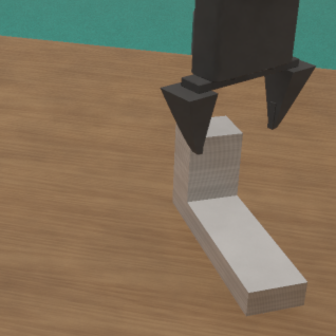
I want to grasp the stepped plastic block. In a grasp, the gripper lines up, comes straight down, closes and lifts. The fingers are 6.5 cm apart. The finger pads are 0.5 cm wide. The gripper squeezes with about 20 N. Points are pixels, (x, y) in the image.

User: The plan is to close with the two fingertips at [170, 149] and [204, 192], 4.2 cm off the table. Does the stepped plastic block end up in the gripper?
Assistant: Yes.
